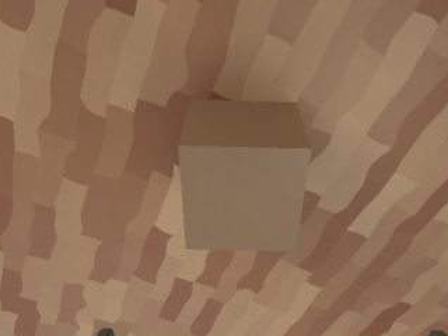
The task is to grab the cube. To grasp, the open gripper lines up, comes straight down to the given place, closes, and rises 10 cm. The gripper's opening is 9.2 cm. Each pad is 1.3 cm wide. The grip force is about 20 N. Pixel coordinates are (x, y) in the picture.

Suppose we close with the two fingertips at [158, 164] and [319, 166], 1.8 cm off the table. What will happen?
It's held firmly, and lifts cleanly.
